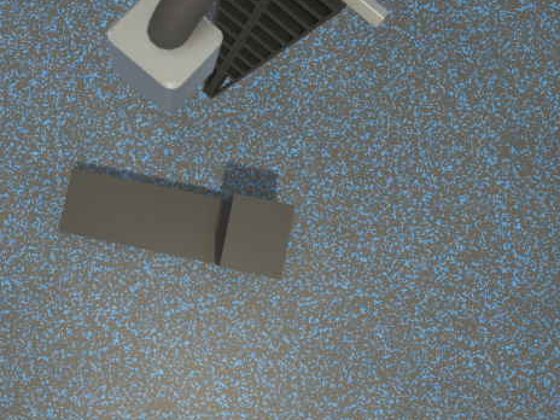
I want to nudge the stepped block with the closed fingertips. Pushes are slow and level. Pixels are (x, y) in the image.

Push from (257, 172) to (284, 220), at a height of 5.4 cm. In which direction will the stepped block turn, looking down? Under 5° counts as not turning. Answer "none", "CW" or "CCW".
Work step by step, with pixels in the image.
In the image, it goes mostly down.
The center of mass is at (201, 227).
The push's line passes right of the center of mass.
Pushing down, right of the center of mass, turns it clockwise.
Answer: CW
